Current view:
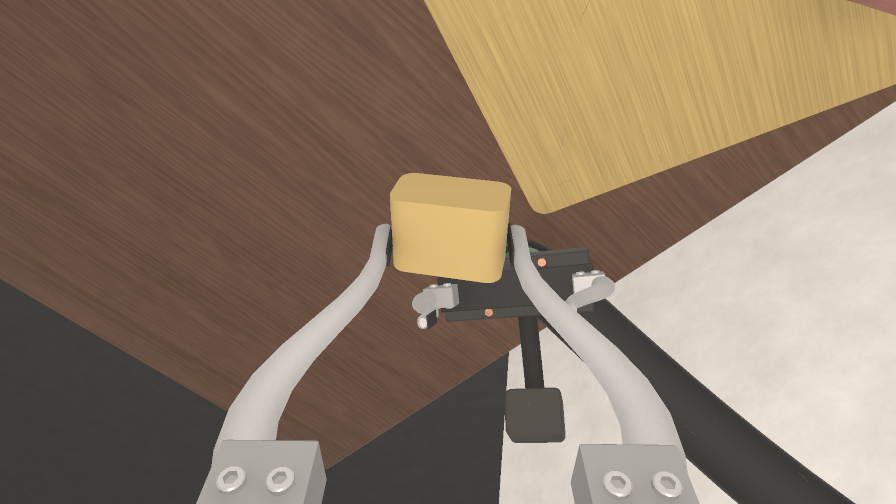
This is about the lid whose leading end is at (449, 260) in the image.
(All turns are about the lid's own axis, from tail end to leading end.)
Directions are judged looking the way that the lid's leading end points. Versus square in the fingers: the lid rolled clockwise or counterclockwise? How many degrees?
11° clockwise
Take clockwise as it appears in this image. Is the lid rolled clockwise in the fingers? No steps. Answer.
yes
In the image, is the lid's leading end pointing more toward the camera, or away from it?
away
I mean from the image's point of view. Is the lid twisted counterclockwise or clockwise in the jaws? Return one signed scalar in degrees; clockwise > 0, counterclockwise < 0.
11
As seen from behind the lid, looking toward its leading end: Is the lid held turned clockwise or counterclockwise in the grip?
clockwise
